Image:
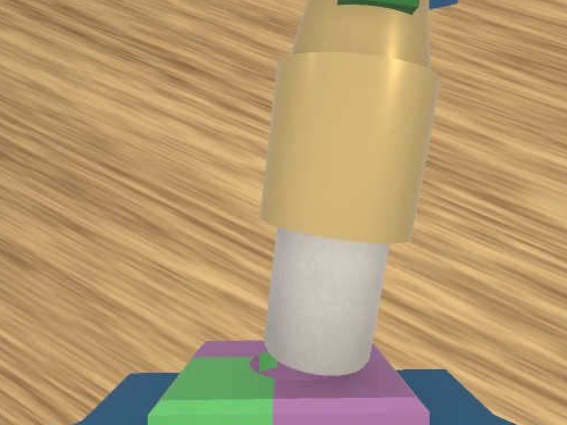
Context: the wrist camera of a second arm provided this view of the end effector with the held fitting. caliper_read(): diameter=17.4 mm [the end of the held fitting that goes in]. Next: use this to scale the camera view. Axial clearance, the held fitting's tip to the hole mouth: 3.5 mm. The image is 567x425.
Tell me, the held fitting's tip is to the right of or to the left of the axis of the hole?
right

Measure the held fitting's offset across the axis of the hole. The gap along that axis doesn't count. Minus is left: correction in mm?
-2.2 mm

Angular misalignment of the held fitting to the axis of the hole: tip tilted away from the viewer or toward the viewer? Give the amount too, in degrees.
10° away

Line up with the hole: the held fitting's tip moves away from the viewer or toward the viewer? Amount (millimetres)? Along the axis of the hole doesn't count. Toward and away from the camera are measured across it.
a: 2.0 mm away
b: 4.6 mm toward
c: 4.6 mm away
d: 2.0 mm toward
c

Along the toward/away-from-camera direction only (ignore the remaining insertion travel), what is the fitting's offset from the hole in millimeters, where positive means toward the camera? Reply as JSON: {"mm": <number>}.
{"mm": 4.6}

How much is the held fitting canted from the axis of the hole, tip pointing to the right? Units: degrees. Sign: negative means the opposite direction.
-8

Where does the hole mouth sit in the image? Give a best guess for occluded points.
x=303, y=361

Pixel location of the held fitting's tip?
x=315, y=349

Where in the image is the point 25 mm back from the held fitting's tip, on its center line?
x=338, y=198

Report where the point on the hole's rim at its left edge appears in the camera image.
x=249, y=361

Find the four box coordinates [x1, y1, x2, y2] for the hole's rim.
[249, 347, 357, 380]

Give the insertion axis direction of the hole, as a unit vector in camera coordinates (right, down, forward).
[0.01, 1.00, 0.01]

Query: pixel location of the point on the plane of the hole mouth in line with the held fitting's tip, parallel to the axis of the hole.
x=316, y=370

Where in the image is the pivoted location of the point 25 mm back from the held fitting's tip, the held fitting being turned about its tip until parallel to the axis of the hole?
x=314, y=196
